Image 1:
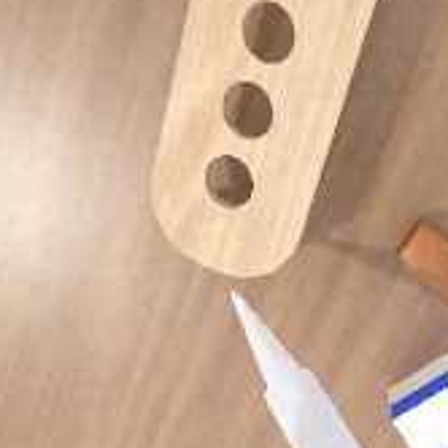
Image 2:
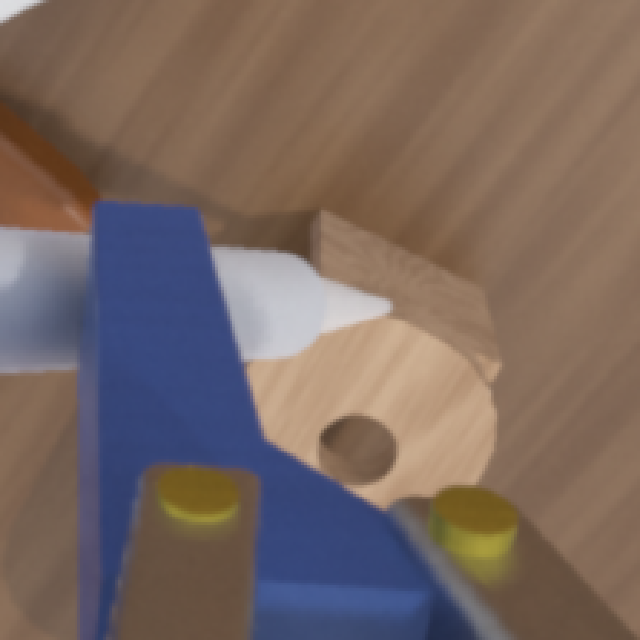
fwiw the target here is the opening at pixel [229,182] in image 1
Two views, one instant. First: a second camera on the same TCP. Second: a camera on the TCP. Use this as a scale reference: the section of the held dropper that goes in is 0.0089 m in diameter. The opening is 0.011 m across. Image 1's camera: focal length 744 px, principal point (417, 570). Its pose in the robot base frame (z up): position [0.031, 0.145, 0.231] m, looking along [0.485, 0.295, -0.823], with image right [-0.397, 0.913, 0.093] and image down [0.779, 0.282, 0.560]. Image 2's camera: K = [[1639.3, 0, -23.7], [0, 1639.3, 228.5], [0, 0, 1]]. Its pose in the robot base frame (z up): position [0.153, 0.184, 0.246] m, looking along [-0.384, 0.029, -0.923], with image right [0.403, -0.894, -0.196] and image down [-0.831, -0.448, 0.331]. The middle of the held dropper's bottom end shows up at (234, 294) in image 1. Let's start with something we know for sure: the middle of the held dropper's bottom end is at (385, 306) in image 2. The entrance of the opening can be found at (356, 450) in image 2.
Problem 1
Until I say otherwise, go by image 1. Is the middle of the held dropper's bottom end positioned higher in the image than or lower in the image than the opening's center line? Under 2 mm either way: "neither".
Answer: Lower
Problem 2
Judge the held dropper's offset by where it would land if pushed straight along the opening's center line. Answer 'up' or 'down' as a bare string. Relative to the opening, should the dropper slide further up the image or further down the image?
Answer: up
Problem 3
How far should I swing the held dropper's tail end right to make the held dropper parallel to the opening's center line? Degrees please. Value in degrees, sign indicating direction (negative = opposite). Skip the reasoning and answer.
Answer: -22
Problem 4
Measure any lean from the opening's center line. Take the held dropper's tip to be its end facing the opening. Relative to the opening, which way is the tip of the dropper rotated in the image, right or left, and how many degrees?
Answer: Left, 22 degrees
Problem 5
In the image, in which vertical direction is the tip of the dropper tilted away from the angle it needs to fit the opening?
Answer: Up
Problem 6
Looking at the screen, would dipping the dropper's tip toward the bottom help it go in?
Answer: Yes
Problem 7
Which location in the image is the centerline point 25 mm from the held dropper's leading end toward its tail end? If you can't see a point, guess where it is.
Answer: (271, 355)
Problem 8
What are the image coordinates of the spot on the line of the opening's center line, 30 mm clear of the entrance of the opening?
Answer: (211, 202)
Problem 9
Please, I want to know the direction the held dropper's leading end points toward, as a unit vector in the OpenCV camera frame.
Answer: [-0.45, -0.74, 0.51]
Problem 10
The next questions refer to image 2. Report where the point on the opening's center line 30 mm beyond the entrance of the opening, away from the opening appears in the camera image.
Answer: (361, 563)
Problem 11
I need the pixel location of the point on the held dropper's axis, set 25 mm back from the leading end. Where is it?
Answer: (316, 305)
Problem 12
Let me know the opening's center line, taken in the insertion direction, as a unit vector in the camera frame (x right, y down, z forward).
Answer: [0.20, -0.33, 0.92]
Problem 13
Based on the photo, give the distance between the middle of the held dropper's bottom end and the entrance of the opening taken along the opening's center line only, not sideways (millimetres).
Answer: 4.7
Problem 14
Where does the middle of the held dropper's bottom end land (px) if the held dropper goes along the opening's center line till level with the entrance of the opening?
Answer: (384, 293)
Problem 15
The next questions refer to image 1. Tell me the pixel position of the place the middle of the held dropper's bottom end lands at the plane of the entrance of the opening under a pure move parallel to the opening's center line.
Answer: (236, 289)
